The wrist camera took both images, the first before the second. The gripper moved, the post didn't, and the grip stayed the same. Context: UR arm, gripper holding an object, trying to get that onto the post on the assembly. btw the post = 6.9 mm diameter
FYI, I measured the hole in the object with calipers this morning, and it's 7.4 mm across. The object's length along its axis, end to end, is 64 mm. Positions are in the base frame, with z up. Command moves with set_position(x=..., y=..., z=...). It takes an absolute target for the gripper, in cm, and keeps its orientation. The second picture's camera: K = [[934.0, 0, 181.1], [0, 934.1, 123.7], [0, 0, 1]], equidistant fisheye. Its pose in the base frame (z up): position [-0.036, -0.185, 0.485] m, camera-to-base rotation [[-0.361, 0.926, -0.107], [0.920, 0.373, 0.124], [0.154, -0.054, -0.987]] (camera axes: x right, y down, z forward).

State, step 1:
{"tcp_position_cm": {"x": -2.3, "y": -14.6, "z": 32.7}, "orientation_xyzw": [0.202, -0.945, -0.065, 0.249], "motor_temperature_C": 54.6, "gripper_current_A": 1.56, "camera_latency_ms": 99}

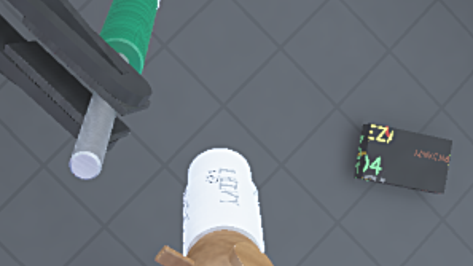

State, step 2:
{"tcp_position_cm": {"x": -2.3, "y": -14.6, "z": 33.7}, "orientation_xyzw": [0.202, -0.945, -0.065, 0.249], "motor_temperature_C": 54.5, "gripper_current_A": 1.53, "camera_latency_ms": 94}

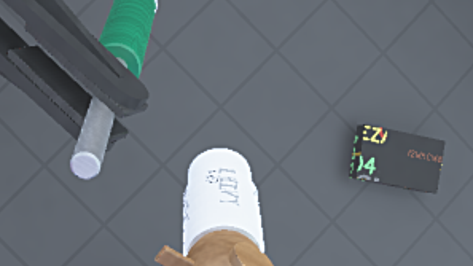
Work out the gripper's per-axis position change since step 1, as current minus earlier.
{"x": 0.0, "y": 0.0, "z": 1.0}
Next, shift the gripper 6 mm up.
set_position(x=-2.3, y=-14.6, z=34.3)
